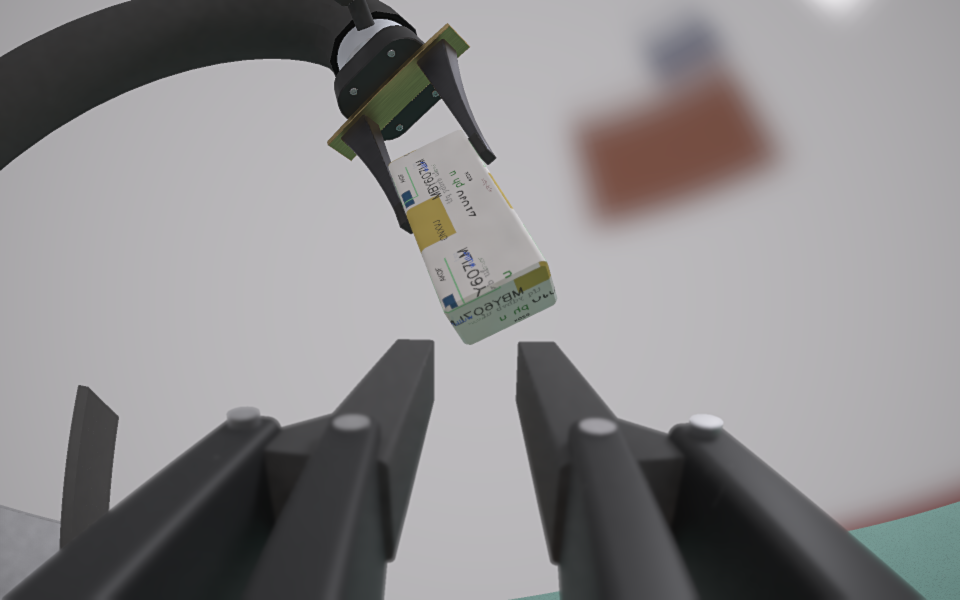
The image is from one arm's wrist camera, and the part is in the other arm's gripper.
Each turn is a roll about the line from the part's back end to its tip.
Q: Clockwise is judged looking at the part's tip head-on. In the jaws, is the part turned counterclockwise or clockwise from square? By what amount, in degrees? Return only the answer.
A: clockwise, 21 deg
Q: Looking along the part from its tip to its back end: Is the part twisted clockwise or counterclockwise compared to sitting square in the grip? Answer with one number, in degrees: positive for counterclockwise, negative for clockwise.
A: -21
